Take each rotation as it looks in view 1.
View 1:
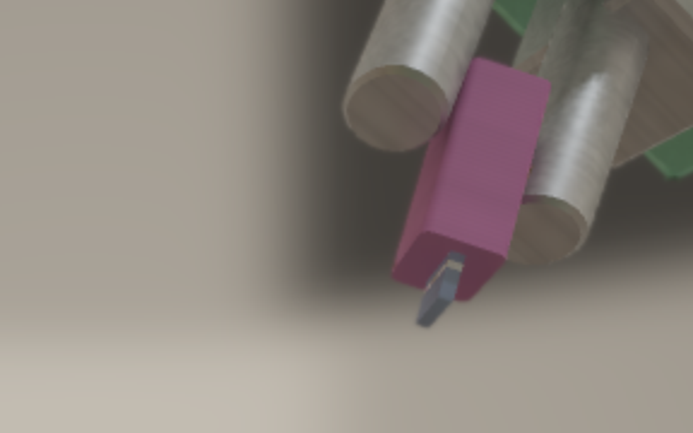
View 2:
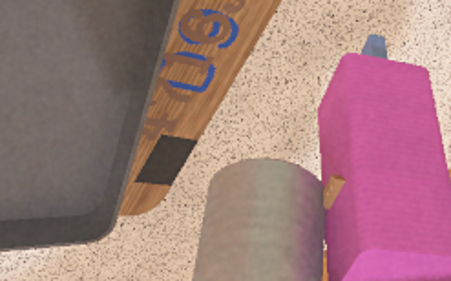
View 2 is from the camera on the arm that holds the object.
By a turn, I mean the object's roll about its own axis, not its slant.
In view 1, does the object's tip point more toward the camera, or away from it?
Toward

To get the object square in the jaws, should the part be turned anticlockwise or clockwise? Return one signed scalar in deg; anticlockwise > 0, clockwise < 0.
-22
